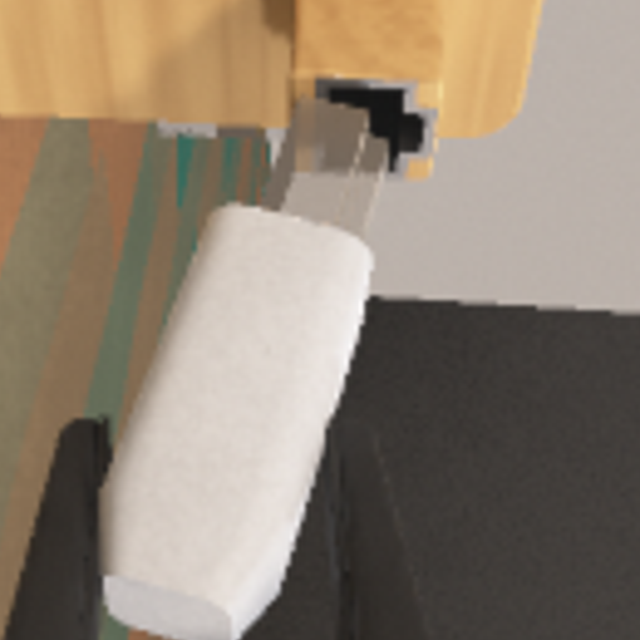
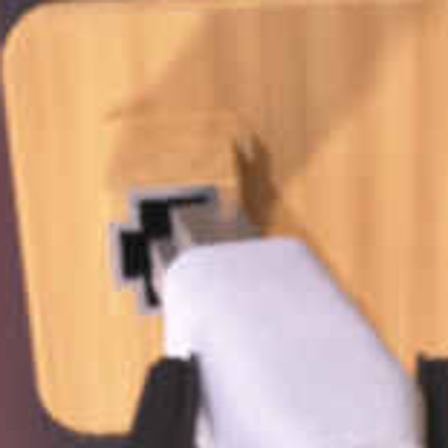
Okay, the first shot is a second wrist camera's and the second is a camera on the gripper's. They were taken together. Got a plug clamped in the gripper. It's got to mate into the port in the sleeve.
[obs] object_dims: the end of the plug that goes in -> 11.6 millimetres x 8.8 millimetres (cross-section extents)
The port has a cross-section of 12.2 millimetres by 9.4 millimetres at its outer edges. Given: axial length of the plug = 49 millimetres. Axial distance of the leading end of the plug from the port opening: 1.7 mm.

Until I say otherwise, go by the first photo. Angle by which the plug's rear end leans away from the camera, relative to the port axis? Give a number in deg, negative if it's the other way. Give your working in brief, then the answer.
If it were straight, the plug would be seen about 50° from end-on
It's seen about 50° from end-on
Its rear end leans 50 - 50 = 0°
Answer: 0

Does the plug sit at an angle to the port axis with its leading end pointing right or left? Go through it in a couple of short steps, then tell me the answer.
Leading end at [331, 142]
30 mm back along its center line: [239, 408]
If it were straight, that would be at [312, 423]
The difference has a component of 74.1 px left
At about 12.2 px/mm, that's 74.1 / 12.2 = 6.1 mm
Its rear end leans asin(6.1 / 30) = 12° that way, so its leading end points right
Answer: right

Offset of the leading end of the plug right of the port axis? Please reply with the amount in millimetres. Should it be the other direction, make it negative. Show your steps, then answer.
Leading end at [331, 142], port at [362, 130]
Gap along the axis ≈ 1.7 mm
Pushed straight in, it lands at [332, 128]
Its miss has a component of 30.6 px left
Scale that way ≈ 10.54 px/mm
Offset = 30.6 / 10.54 = 2.9 mm
Answer: -2.9
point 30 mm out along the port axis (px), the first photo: [349, 407]
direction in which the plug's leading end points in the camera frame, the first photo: [0.29, -0.79, 0.54]
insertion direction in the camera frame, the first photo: [0.09, -0.83, 0.55]
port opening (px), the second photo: [176, 252]
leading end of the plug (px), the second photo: [205, 256]
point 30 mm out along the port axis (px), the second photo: [177, 388]
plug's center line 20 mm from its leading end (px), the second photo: [255, 339]
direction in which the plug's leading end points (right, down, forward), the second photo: [-0.30, -0.36, 0.88]
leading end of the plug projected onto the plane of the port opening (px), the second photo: [204, 249]

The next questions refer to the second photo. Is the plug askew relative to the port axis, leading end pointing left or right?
left

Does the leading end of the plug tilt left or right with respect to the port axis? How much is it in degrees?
12° left
